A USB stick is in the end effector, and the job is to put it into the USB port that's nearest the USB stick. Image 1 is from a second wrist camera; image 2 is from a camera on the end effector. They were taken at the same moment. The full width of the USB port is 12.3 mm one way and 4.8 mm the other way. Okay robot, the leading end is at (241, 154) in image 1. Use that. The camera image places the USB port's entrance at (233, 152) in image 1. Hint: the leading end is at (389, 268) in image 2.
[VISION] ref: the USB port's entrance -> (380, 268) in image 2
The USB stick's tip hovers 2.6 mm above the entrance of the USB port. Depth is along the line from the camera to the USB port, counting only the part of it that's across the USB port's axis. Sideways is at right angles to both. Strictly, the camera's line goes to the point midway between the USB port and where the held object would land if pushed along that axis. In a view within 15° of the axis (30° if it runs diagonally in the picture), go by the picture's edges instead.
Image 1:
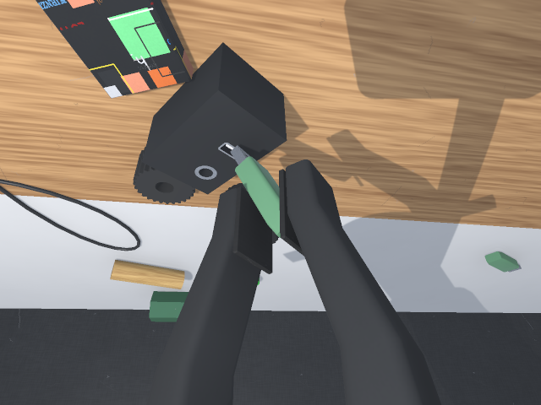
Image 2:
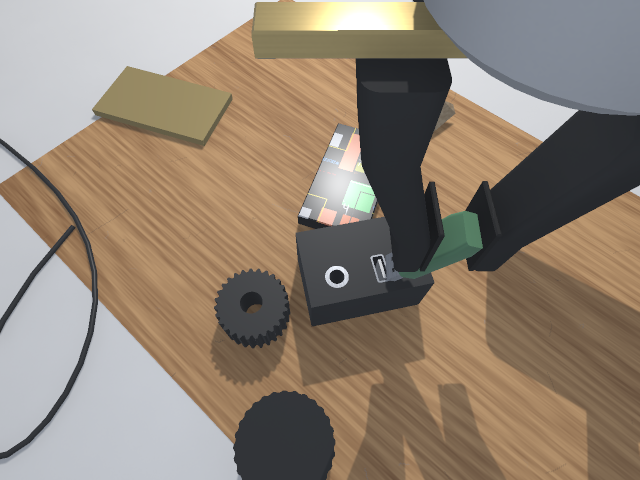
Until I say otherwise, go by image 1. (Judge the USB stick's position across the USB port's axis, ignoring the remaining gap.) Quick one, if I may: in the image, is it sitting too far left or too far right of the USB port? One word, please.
right

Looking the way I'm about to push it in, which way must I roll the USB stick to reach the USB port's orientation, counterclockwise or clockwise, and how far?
Counterclockwise, 11.5°.

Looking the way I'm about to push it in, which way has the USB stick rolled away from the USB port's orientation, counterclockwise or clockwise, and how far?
Clockwise, 11.5°.

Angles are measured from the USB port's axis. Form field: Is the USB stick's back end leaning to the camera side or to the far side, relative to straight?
The back end leans 12.3° to the camera side.

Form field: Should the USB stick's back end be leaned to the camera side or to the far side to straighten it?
The back end should be leaned 12.3° to the far side.

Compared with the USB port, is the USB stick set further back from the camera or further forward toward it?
Further forward

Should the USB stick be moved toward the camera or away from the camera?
away from the camera

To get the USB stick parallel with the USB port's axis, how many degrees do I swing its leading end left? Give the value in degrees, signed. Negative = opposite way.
-22.7
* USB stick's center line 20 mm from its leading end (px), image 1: (259, 181)
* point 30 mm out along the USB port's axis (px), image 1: (230, 206)
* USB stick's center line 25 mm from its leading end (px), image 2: (425, 251)
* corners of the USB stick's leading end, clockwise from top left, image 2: (385, 255), (393, 256), (394, 281), (386, 280)
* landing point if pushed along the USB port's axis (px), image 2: (388, 270)
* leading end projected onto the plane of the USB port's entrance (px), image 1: (241, 150)

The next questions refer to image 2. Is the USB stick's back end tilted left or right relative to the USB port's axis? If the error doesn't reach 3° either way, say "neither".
right

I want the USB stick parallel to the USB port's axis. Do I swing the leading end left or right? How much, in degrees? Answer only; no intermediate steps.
25.0° right
